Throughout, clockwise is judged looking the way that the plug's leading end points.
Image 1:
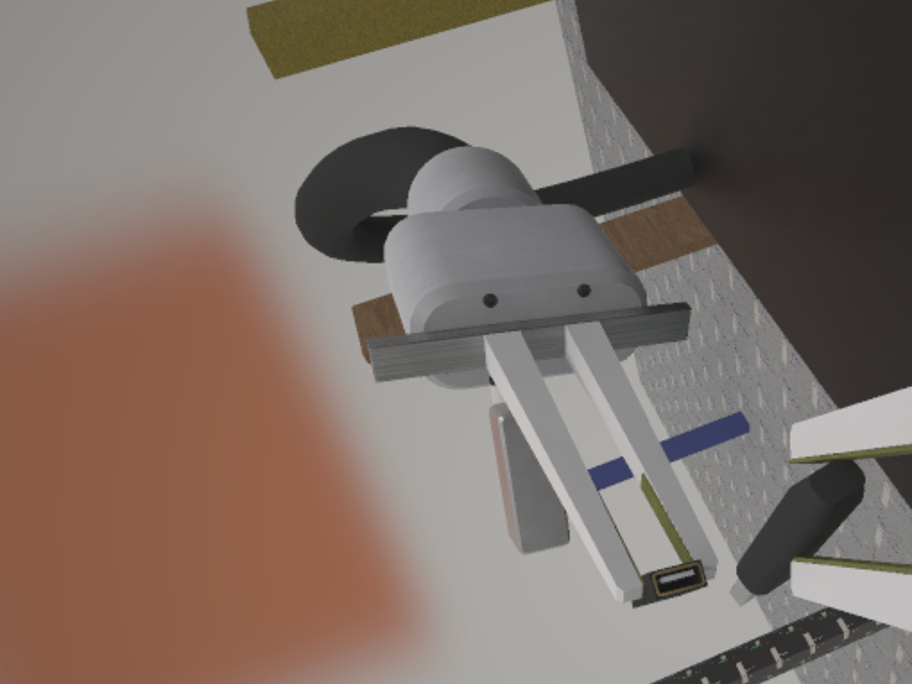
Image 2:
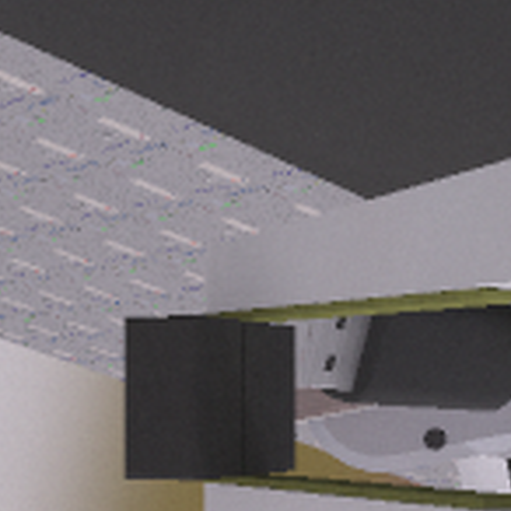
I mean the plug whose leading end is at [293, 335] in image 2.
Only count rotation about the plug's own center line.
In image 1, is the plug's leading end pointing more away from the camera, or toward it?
away

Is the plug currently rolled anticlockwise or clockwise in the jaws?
anticlockwise

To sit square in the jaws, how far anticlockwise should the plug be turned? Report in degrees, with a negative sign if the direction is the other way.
-31
